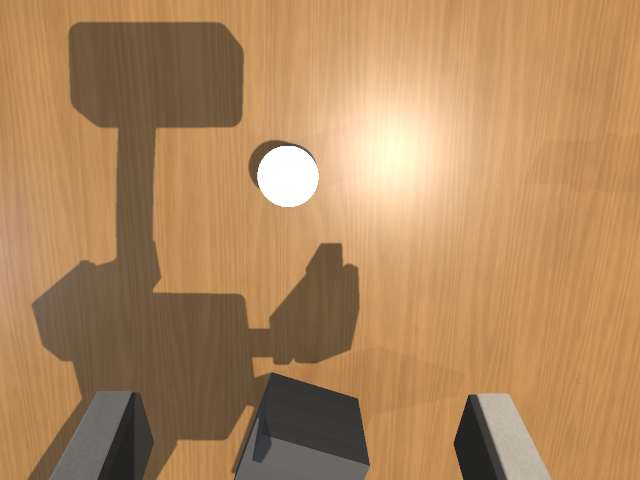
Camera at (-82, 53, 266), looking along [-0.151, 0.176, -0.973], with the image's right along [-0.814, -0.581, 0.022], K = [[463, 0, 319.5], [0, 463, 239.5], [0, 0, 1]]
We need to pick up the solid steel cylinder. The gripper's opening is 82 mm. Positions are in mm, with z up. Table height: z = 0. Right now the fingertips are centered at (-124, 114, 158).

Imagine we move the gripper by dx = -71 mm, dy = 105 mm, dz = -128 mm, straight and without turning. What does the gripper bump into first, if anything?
Nothing

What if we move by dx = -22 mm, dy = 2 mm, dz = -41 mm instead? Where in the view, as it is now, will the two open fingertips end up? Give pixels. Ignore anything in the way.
(238, 382) and (467, 384)

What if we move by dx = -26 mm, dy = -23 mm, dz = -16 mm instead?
(282, 371) and (557, 373)

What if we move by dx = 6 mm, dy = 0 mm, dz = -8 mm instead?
(137, 388) and (432, 390)

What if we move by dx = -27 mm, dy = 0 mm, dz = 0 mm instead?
(236, 468) and (536, 469)
